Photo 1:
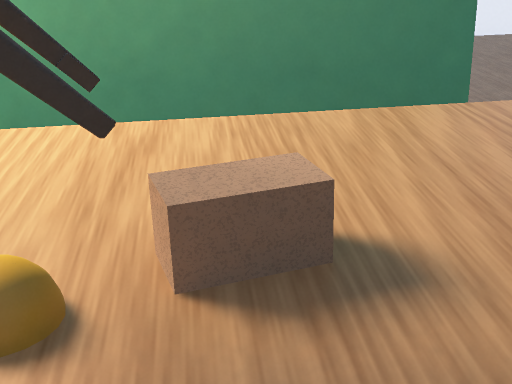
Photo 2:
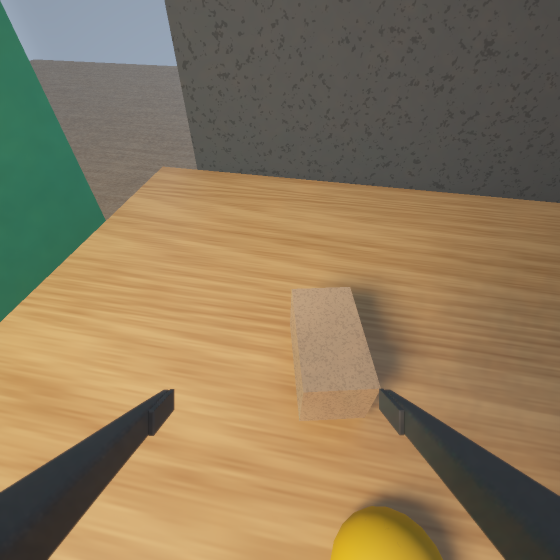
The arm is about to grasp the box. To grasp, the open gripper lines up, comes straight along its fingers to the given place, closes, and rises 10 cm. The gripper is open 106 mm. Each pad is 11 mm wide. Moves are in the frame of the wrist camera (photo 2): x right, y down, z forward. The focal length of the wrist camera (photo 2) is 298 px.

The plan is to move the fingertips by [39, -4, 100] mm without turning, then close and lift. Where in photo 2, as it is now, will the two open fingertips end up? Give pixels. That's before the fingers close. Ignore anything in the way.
[261, 347] and [385, 347]

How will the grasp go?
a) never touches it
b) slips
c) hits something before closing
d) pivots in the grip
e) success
e
